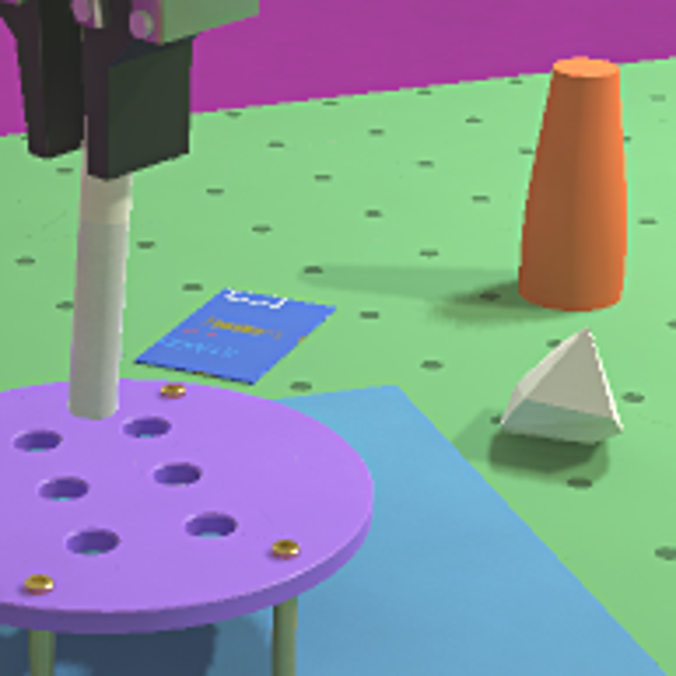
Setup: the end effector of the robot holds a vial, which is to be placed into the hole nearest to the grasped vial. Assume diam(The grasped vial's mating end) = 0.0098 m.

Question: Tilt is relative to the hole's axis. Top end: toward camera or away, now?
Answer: away
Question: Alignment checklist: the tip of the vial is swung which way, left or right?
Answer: left
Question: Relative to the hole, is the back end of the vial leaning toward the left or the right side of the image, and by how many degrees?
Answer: Toward the right side, 5 degrees
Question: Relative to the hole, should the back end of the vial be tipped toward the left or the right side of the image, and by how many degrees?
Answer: Toward the left side, 5 degrees
